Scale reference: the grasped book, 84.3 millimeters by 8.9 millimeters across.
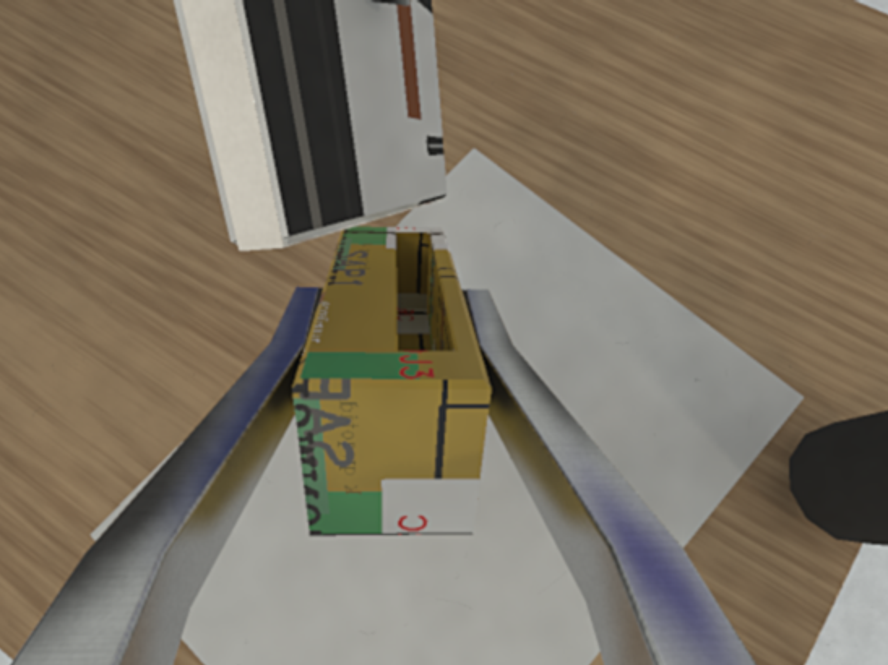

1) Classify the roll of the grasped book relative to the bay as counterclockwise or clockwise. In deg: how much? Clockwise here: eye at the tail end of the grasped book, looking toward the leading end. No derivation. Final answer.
Clockwise, 19°
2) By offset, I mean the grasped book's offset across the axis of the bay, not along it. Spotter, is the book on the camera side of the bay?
Yes
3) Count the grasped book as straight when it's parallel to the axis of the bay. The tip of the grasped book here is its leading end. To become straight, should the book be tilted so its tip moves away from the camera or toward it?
It should be tilted so its tip moves away from the camera.
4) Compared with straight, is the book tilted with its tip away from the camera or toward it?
It's tilted with its tip toward the camera.
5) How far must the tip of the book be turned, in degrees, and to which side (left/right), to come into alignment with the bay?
7 degrees, left
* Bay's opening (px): (418, 274)
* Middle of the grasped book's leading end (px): (376, 216)
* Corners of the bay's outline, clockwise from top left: (396, 230), (429, 230), (455, 350), (397, 349)
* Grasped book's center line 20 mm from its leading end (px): (361, 106)
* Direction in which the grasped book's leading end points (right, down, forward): [0.10, 0.92, 0.38]
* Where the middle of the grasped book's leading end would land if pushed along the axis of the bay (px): (377, 314)
